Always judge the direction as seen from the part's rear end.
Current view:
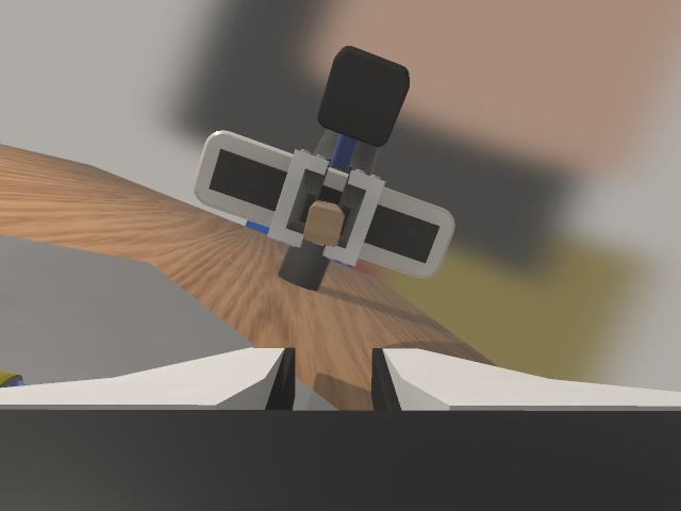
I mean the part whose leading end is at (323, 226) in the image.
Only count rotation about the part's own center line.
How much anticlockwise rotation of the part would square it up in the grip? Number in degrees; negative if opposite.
+5
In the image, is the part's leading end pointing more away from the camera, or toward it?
Toward
